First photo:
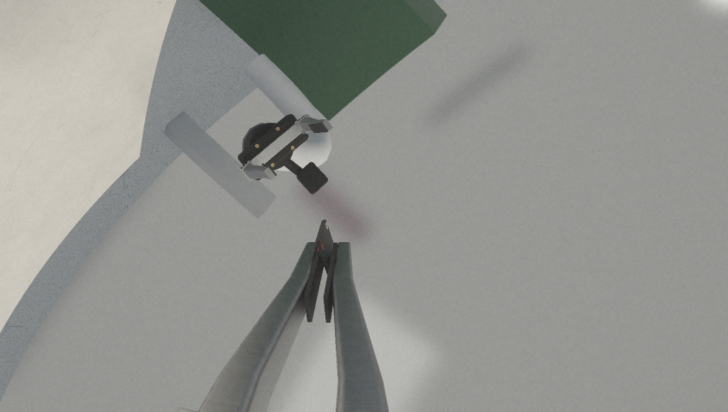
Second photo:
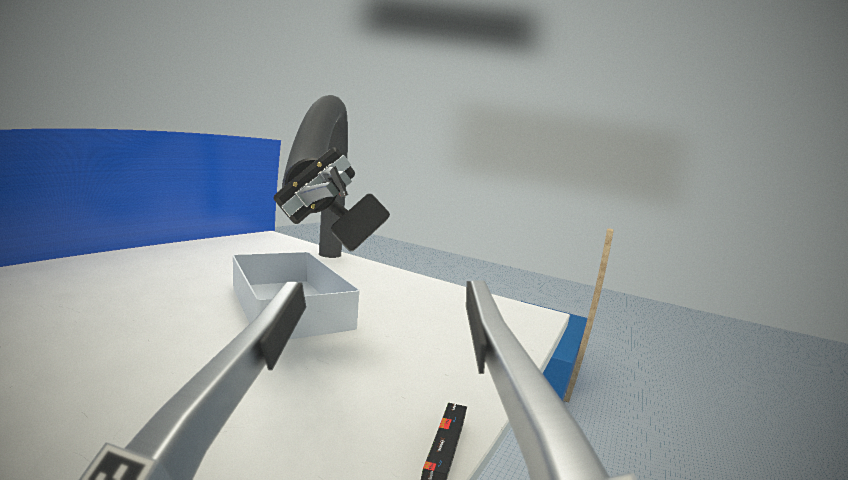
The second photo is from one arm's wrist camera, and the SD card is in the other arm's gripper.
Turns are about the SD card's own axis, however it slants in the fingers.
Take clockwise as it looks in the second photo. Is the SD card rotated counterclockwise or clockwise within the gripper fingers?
clockwise
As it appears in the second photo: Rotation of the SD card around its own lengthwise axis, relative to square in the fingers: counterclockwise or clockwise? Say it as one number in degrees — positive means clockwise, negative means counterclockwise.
15.2
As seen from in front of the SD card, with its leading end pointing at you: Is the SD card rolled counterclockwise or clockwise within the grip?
clockwise
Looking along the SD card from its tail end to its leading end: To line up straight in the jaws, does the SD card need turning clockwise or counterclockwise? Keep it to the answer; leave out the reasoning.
clockwise
